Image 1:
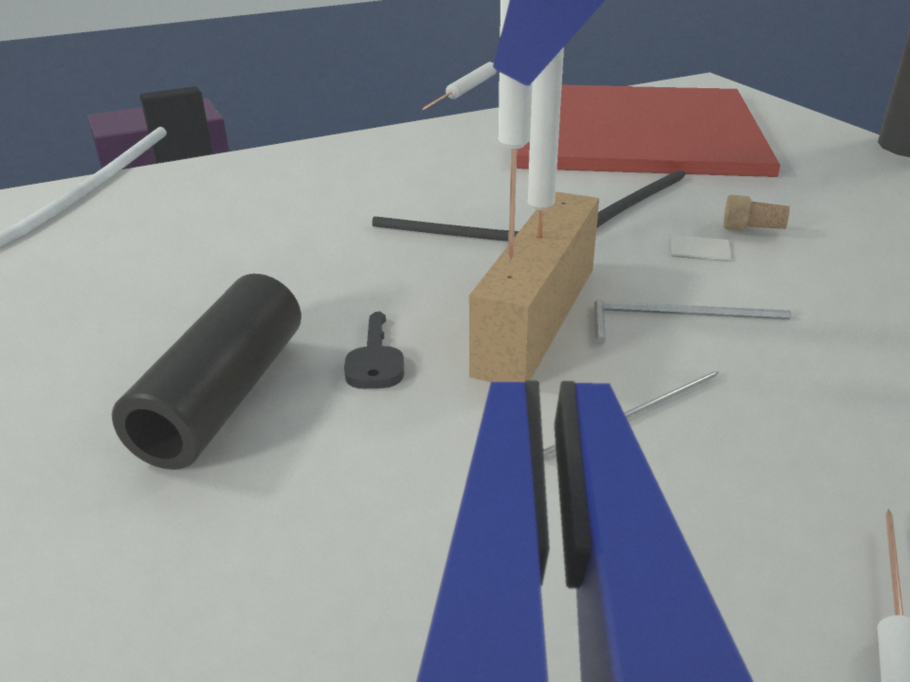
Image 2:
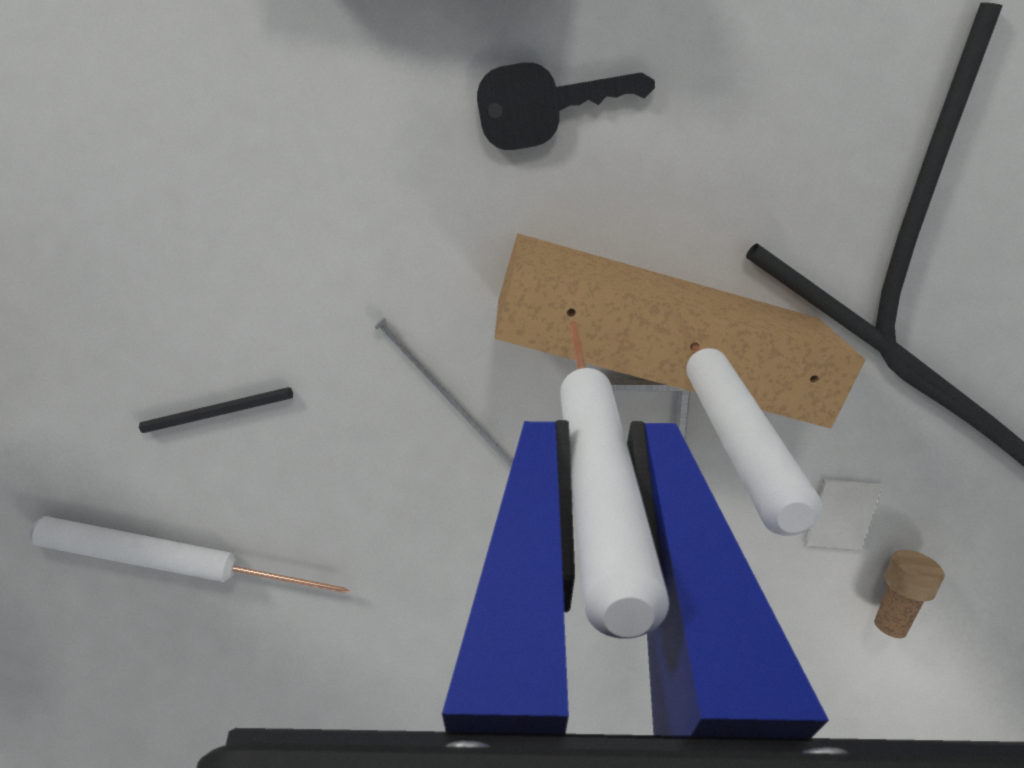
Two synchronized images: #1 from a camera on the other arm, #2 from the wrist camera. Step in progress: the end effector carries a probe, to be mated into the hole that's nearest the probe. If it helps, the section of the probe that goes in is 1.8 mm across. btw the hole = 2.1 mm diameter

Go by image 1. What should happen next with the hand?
It's lined up and straight, so push it straight in.
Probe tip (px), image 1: (510, 260)
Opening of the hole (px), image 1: (510, 276)
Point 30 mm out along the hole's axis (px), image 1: (512, 193)
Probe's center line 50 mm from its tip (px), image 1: (515, 110)
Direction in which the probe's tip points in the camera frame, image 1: [0.01, 0.84, 0.55]
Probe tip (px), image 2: (572, 321)
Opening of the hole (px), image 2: (571, 313)
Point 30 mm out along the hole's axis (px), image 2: (579, 357)
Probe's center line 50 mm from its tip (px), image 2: (589, 412)
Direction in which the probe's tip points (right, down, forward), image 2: [0.01, -0.40, 0.92]
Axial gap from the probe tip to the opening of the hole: 6.2 mm
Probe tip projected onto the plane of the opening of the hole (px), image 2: (570, 312)
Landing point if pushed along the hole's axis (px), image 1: (510, 277)
